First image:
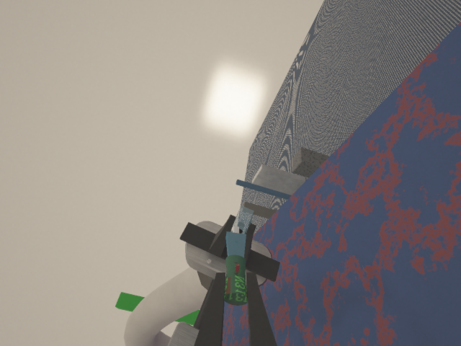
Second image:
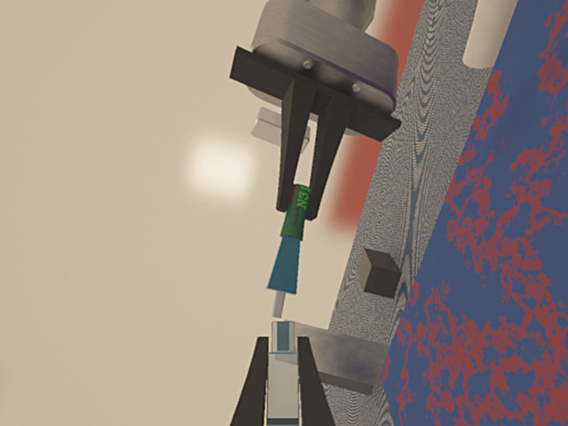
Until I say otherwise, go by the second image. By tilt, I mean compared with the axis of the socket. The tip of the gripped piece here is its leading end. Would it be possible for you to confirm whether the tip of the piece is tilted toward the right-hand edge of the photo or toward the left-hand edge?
It is tilted toward the left-hand edge.

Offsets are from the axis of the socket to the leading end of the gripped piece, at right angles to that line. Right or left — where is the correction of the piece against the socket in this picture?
Right

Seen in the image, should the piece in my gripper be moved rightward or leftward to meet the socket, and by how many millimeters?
Rightward, 3.5 mm

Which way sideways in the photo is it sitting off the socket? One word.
left

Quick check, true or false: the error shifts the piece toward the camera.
False

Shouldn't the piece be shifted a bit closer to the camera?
Yes

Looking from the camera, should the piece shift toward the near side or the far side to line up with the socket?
Near side
